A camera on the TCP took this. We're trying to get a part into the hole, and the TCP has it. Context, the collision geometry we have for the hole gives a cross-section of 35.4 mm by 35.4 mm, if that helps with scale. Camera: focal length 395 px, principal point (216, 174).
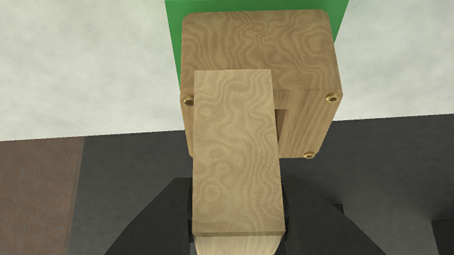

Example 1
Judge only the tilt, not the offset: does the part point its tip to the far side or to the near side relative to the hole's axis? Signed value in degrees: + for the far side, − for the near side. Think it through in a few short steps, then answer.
If it were straight, the part would be seen about 53° from end-on
It's seen about 53° from end-on
Its back end leans 53 - 53 = 0°
Final answer: 0
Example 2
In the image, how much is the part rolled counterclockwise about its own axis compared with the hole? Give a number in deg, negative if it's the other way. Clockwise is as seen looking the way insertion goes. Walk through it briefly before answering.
Across its tip, its midline runs from (199, 91) to (264, 90)
Matched to the hole, that would run from (199, 92) to (264, 90)
So it's rolled about 0°
Final answer: 0
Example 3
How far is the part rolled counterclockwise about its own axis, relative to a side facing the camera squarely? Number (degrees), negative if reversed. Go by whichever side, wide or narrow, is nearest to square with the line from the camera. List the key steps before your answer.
Across its tip, its midline runs from (199, 91) to (264, 90)
Square to the camera, that would run from (199, 92) to (264, 89)
So it's rolled about 2° clockwise
Final answer: -2
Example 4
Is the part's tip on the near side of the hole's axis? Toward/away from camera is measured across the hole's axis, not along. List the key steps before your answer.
Tip at (231, 91), hole at (250, 128)
Gap along the axis ≈ 3.7 mm
Pushed straight in, it lands at (231, 84)
Its miss has a component of 45.0 px to the near side
Scale that way ≈ 1.13 px/mm
Offset = 45.0 / 1.13 = 39.8 mm
Final answer: yes
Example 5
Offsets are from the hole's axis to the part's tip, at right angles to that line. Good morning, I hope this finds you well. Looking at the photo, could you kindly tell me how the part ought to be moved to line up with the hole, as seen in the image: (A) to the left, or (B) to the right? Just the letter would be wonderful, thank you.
B
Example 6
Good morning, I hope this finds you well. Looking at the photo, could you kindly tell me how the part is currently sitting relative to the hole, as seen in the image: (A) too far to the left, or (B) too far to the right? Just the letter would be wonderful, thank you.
A
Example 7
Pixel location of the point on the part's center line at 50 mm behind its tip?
(235, 191)
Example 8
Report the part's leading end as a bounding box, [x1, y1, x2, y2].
[197, 69, 267, 110]
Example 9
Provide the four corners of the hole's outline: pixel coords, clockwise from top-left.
(218, 111), (287, 109), (278, 144), (219, 145)
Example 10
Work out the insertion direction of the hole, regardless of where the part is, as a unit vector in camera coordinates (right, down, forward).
[-0.01, -0.91, 0.42]
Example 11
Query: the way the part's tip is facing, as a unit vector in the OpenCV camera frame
[-0.01, -0.91, 0.42]
